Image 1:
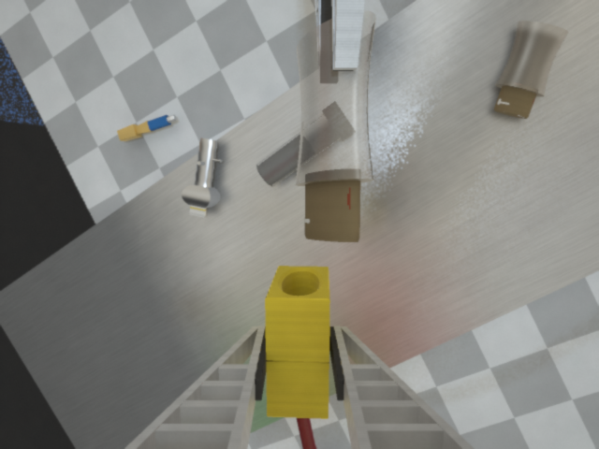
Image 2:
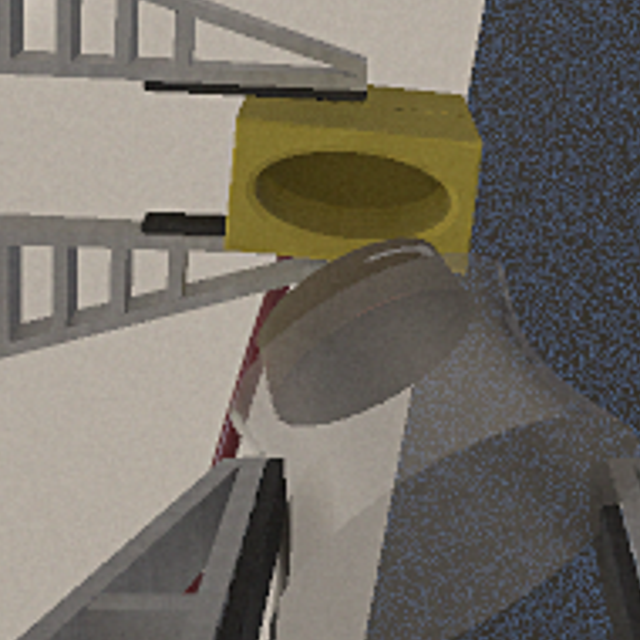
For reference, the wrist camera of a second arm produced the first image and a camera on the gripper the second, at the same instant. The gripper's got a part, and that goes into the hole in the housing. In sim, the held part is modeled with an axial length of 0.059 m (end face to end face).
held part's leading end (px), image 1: [330, 240]
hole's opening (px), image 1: [300, 280]
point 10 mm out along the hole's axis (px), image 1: [300, 247]
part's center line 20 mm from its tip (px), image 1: [331, 171]
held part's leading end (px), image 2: [347, 295]
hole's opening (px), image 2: [352, 197]
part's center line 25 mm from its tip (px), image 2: [383, 377]
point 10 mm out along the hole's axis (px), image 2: [352, 219]
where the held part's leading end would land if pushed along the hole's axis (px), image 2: [347, 264]
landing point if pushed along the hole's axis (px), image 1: [329, 280]
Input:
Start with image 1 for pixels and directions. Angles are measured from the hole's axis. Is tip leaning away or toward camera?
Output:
toward
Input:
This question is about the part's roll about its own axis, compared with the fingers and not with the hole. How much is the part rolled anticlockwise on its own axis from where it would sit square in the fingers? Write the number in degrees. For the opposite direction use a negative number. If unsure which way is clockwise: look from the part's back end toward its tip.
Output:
28
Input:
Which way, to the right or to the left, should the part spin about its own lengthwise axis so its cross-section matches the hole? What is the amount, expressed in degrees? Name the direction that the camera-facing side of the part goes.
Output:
left, 35°
